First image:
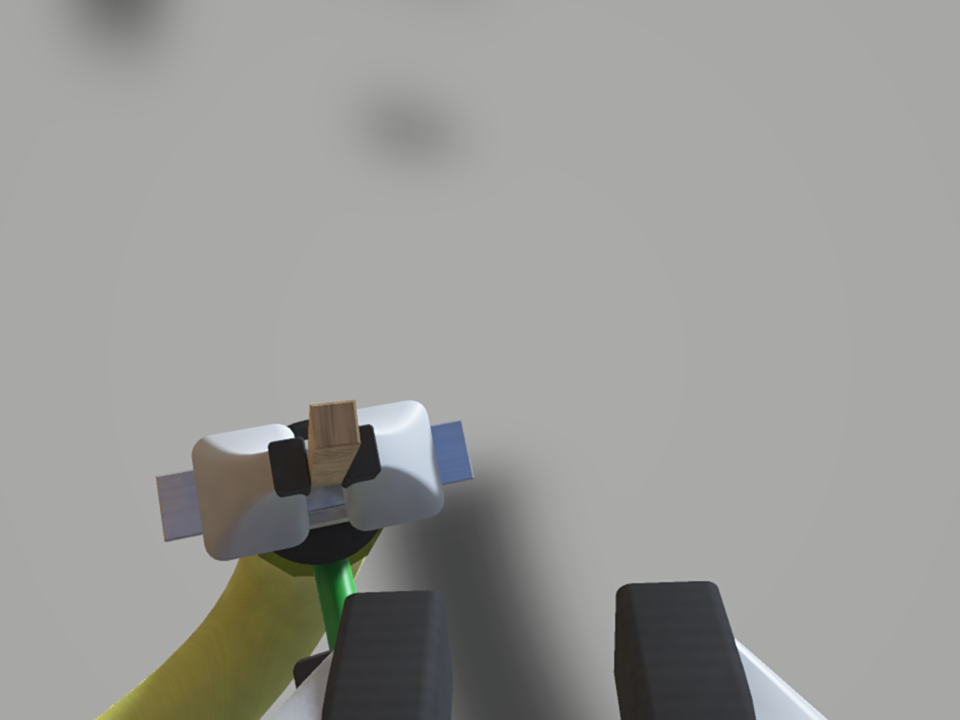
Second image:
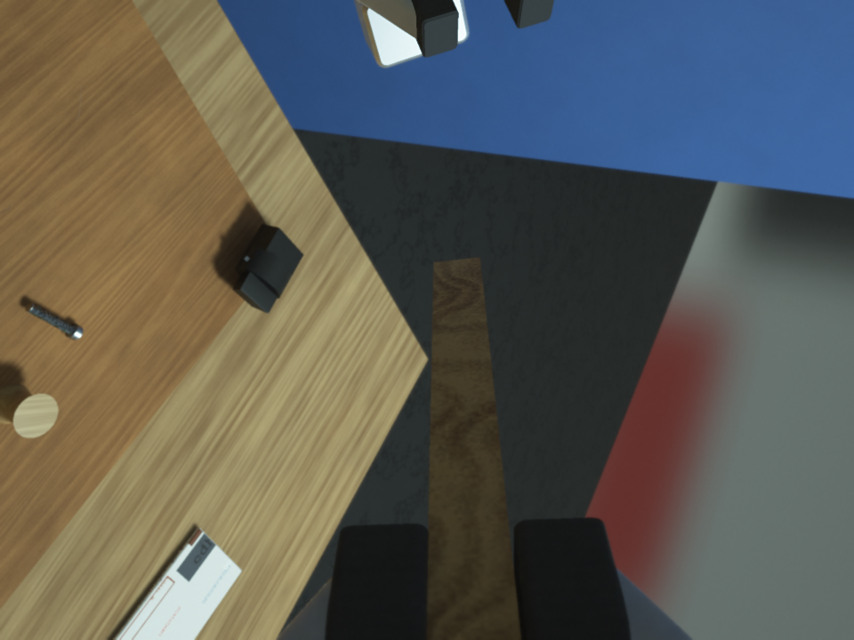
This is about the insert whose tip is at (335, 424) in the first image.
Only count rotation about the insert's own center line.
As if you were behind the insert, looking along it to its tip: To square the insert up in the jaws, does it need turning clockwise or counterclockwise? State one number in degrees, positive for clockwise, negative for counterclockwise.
3.8
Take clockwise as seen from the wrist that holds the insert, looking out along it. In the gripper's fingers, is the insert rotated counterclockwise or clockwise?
counterclockwise
